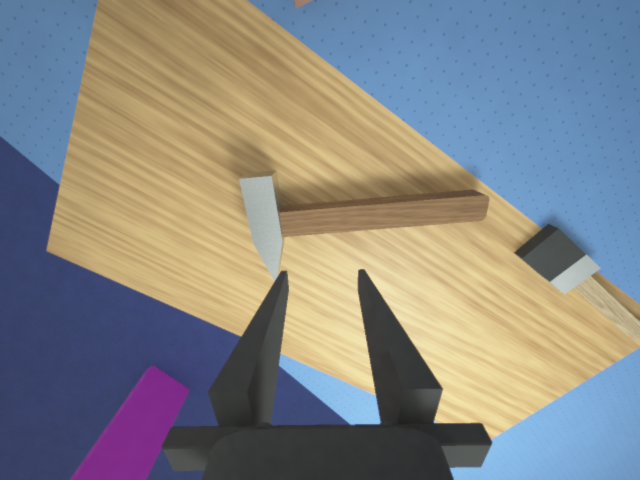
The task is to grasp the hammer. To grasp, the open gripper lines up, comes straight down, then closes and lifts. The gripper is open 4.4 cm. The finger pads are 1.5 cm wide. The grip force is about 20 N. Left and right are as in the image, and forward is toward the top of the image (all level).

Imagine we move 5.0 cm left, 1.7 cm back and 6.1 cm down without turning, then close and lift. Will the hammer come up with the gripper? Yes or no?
No

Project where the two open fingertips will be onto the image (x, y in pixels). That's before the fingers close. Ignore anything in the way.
[240, 256] and [290, 255]

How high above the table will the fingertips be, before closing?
3.1 cm
